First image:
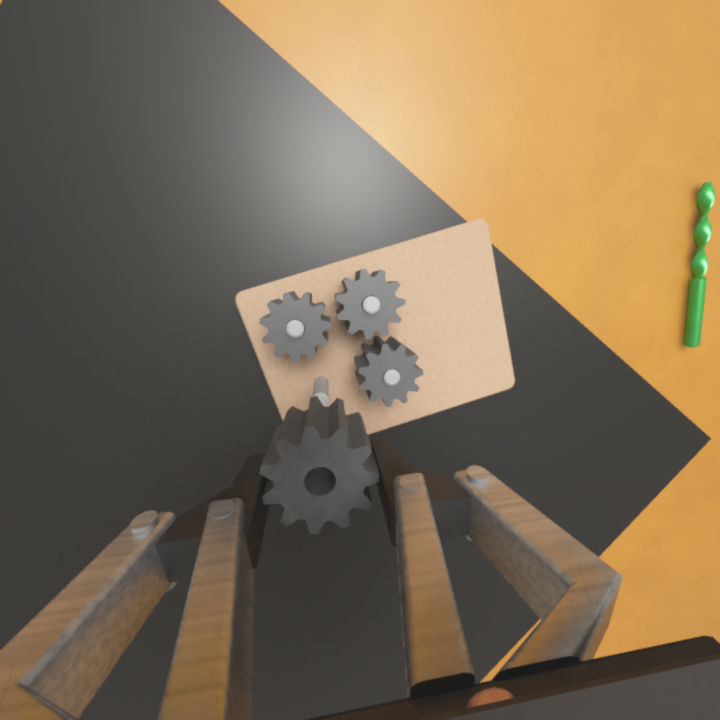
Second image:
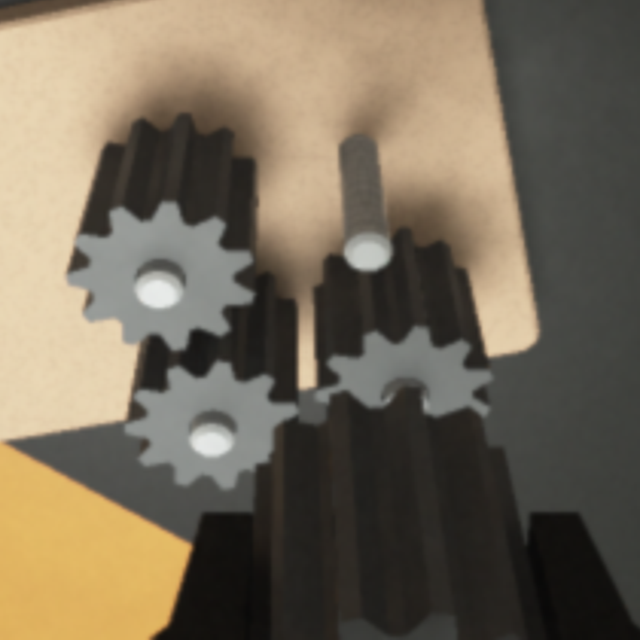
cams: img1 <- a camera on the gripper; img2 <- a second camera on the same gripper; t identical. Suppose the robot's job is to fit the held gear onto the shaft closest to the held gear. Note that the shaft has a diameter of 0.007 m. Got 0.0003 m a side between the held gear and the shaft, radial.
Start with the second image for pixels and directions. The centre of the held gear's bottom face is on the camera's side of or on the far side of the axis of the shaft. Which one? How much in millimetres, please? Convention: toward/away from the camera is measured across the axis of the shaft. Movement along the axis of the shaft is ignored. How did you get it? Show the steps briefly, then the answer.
The second image: leading end at (380, 473), shaft at (368, 256)
The first image: leading end at (322, 439), shaft at (320, 401)
Let g be the gap along the axis, d the offset away from the second image's camera, and s the offset to the right in the second image
s ≈ -1.2 mm
In the second image it looks 23.4 mm out along the axis: 0.67 g + 0.75 d = 23.4
In the first image it looks 11.9 mm out along the axis: 0.36 g - 0.91 d + 0.23 s = 11.9
Solving: g = 34.6 mm, d = 0.3 mm
So: Far side, 0.3 mm

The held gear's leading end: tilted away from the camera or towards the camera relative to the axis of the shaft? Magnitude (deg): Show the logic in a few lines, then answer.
If it were straight, the held gear would be seen about 52° from end-on
It's seen about 55° from end-on
Its back end leans 55 - 52 = 3° away from the camera, so its leading end points towards the camera
So: Towards, 3 degrees
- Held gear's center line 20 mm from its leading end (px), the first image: (320, 474)
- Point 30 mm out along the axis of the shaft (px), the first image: (319, 434)
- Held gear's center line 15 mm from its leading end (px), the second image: (393, 613)
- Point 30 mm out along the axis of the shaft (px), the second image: (387, 433)
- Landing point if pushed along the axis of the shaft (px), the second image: (360, 258)
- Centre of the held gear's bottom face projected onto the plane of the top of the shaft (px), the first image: (323, 399)
